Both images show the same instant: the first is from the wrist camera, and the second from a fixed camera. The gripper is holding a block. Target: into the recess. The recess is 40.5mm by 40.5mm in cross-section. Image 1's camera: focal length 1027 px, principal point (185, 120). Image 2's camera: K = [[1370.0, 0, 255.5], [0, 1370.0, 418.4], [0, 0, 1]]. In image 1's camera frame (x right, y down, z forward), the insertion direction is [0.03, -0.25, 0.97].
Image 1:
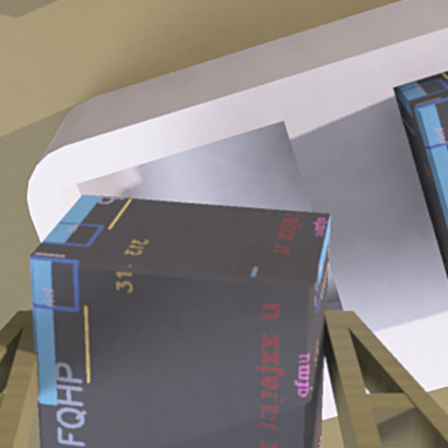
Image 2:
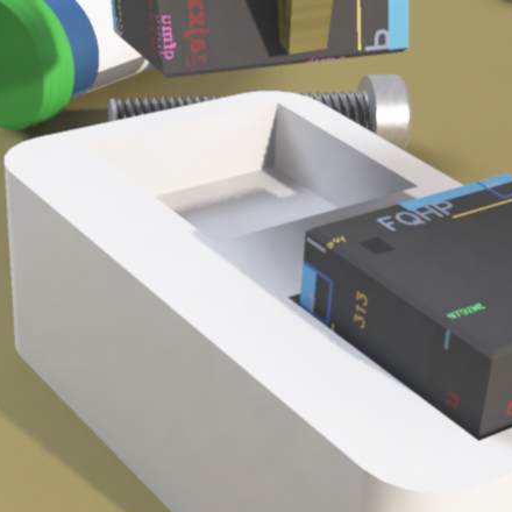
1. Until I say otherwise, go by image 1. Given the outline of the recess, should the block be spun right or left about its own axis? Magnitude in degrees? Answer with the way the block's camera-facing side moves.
Left, 18.3 deg
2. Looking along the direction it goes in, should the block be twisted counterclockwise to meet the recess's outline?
Yes.
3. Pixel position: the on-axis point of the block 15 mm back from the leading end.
(183, 363)
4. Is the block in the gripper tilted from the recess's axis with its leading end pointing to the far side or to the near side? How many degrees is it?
Near side, 3.2 deg
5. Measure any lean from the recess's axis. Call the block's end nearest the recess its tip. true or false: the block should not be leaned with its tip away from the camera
false
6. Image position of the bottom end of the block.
(204, 314)
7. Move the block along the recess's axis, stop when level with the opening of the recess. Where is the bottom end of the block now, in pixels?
(206, 262)
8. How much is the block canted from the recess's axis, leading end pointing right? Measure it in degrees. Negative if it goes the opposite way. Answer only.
10.3
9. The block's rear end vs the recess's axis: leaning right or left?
Left
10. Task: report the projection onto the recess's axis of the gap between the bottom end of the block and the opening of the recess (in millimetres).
21.0 mm
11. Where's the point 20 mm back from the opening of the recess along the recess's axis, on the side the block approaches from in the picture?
(204, 309)
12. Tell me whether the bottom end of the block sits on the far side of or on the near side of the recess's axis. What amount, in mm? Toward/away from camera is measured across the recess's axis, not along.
Far side, 0.5 mm
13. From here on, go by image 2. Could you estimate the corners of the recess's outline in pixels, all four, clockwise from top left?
(85, 144), (277, 102), (418, 186), (214, 242)
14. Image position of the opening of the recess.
(249, 165)
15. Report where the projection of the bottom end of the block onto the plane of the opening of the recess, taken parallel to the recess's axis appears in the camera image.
(246, 165)
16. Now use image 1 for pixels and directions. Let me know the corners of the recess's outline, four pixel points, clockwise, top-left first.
(59, 188), (283, 120), (349, 329), (134, 389)
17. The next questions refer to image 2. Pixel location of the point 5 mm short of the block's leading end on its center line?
(251, 11)
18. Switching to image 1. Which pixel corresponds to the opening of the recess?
(206, 260)
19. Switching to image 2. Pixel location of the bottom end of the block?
(252, 43)
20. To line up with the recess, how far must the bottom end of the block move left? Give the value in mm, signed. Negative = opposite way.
-0.5
